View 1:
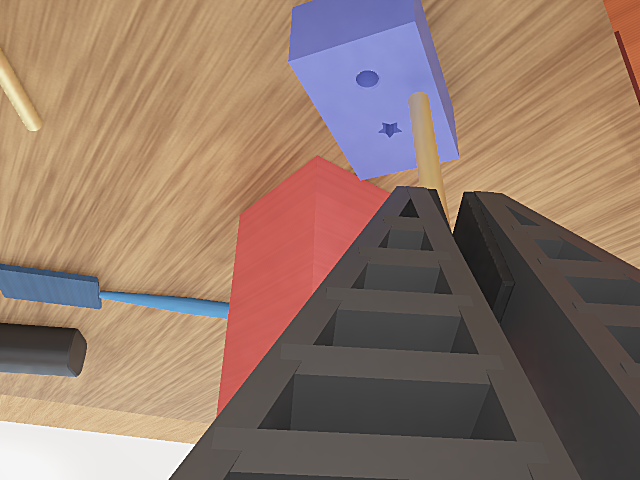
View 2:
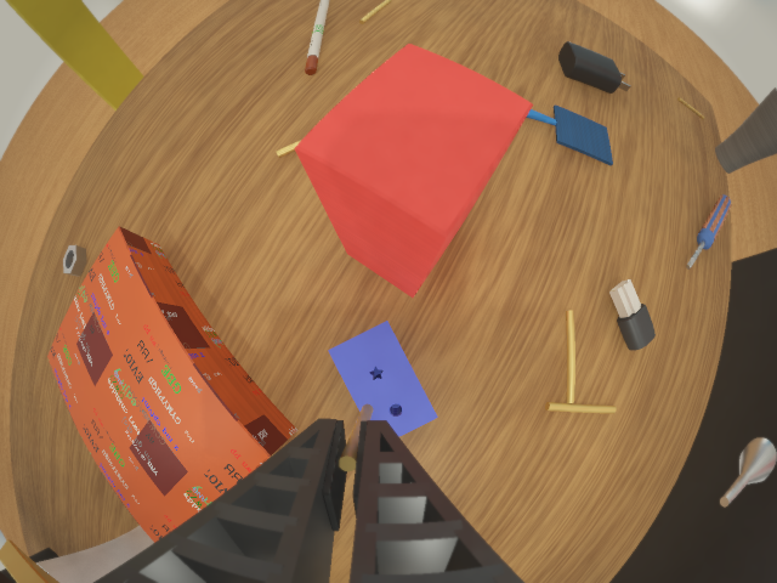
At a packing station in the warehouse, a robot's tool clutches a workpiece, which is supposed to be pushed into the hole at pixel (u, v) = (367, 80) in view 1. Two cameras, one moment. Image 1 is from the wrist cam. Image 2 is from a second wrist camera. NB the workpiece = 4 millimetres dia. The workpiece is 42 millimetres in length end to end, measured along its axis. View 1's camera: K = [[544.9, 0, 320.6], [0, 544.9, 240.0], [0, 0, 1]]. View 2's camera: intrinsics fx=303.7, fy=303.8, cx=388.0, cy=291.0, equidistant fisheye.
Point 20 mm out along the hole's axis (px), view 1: (369, 163)

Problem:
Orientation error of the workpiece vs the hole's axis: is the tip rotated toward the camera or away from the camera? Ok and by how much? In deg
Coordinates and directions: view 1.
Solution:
Away, 3°

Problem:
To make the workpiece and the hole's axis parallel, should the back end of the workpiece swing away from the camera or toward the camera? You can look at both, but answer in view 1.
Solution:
Away
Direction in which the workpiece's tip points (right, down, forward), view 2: [0.04, 0.08, 1.00]
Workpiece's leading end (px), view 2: (367, 409)
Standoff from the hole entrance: 3.2 mm
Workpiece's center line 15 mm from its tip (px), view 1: (427, 158)

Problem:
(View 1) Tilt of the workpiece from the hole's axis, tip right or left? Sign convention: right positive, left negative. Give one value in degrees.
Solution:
-3

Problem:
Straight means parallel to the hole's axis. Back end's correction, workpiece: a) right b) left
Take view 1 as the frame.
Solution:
b
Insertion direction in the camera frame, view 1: [0.03, -0.87, 0.49]
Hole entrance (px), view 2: (395, 409)
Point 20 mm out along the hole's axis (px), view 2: (396, 425)
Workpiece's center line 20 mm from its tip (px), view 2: (360, 429)
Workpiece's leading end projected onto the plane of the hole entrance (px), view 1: (417, 87)

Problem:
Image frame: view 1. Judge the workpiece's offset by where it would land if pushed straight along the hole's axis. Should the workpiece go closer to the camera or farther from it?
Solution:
Closer

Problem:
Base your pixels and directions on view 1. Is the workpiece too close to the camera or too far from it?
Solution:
Too far
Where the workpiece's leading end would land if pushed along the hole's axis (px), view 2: (368, 407)
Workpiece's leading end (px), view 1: (418, 99)

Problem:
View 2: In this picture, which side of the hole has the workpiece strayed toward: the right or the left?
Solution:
It has strayed toward the left.

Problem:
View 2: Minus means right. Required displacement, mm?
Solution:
-10.0 mm
